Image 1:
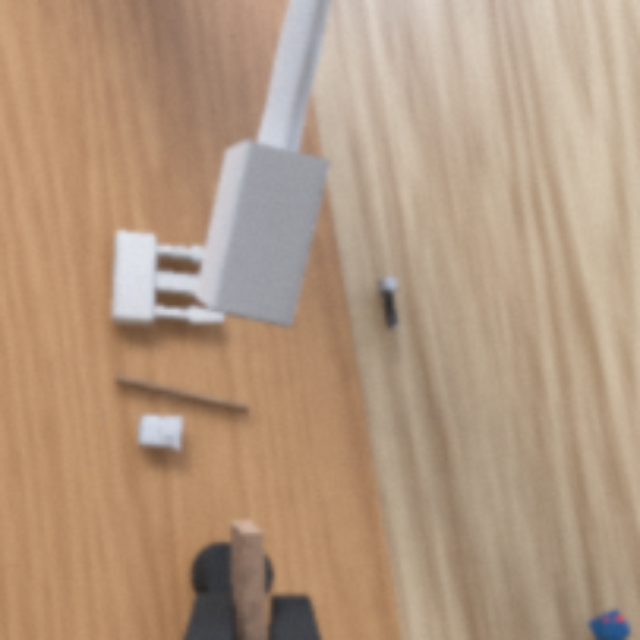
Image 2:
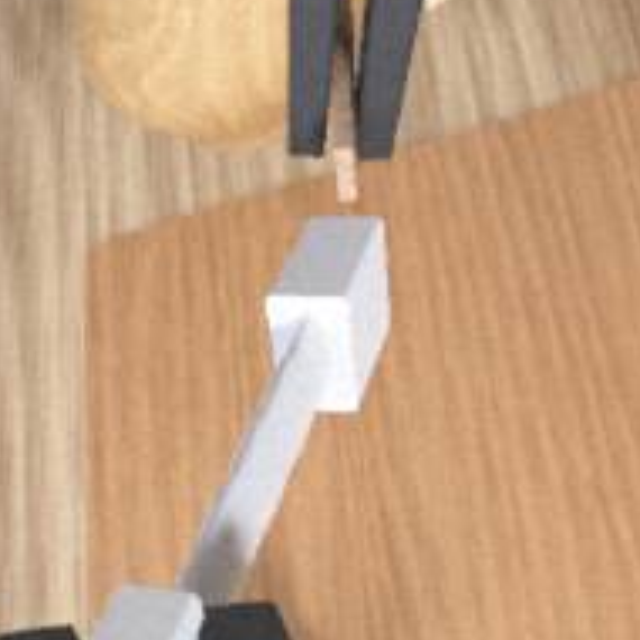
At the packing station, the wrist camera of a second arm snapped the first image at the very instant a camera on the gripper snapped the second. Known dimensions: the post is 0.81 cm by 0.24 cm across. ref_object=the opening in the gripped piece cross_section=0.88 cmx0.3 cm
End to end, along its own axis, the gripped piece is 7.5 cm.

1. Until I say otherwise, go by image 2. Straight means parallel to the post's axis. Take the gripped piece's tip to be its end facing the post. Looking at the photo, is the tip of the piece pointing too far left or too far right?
It's pointing too far right.

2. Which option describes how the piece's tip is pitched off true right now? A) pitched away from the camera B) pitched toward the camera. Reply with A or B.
A

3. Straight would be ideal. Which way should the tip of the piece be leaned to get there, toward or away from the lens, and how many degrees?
Toward the lens, 10°

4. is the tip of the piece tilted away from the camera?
yes

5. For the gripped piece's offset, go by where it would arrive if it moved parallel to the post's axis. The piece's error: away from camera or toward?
Toward the camera.
